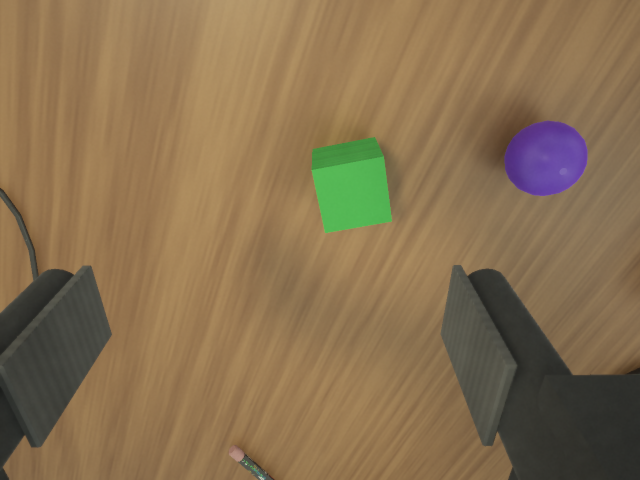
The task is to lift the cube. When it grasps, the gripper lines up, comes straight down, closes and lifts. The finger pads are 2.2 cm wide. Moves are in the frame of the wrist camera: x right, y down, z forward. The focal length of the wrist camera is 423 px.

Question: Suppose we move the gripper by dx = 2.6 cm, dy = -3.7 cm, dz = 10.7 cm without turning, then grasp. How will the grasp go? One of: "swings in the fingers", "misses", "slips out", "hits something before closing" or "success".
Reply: success
